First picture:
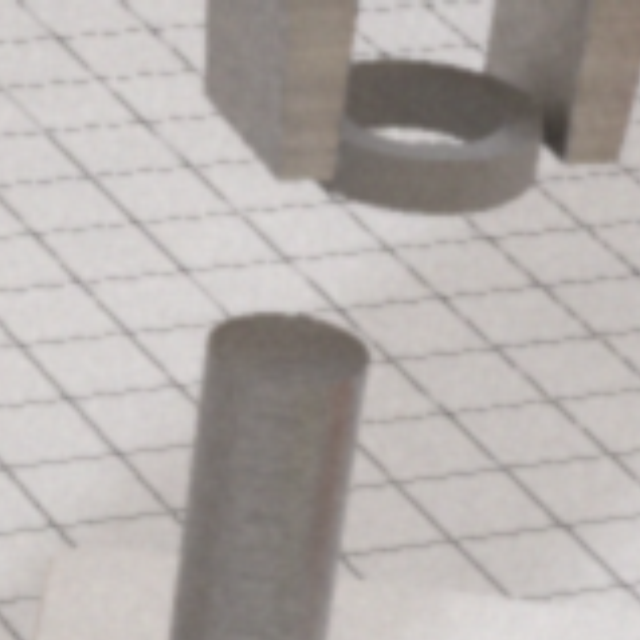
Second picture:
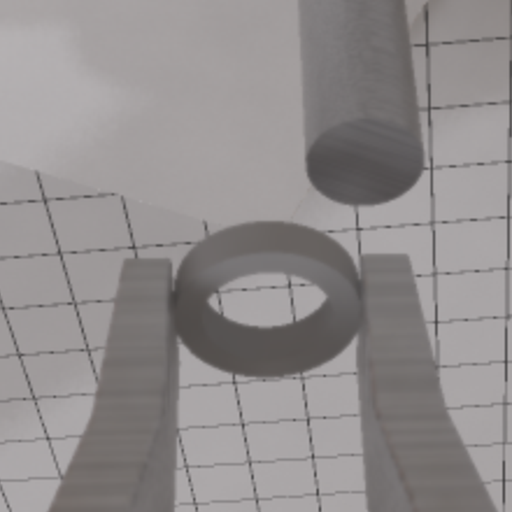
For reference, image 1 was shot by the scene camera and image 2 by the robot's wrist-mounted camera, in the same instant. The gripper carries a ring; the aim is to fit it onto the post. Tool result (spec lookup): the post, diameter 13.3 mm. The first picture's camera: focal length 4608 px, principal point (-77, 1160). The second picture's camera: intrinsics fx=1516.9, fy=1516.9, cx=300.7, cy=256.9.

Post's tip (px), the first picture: (288, 348)
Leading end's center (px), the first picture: (413, 164)
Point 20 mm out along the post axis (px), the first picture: (320, 118)
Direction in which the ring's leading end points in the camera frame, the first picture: [-0.07, 0.80, 0.59]
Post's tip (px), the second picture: (365, 163)
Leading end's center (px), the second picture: (266, 284)
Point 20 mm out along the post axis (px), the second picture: (376, 296)
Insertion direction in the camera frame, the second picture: [-0.03, -0.72, 0.69]
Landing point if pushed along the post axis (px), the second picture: (265, 199)
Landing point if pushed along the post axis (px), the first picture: (390, 311)
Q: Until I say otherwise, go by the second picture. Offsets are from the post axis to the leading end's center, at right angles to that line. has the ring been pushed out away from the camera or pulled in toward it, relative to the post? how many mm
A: pushed out away from the camera, 4.8 mm
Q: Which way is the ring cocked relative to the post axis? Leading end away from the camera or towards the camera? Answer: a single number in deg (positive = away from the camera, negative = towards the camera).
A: +0.1
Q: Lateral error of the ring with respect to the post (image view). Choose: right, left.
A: Left
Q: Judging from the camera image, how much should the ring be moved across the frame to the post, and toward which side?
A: 11.4 mm toward the right
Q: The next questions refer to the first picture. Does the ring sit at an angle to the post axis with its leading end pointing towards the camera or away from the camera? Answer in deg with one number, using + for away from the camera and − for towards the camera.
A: +0.5
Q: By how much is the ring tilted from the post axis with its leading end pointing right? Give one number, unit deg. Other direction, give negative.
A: +0.7
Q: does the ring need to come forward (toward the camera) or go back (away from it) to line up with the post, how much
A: forward, 9.6 mm
